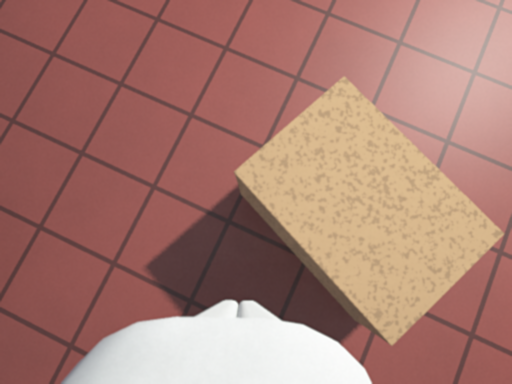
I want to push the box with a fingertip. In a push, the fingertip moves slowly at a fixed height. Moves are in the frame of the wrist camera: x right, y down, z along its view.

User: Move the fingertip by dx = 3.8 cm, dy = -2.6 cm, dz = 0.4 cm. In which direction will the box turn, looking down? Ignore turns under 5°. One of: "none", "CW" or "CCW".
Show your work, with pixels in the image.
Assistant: The push goes from [238, 317] to [346, 241].
In the image, it goes mostly right.
The center of mass is at [349, 210]. Projected to the push's height, it's at [358, 206].
The push's line passes below the center of mass.
Pushing right, below the center of mass, turns it counterclockwise.
Answer: CCW
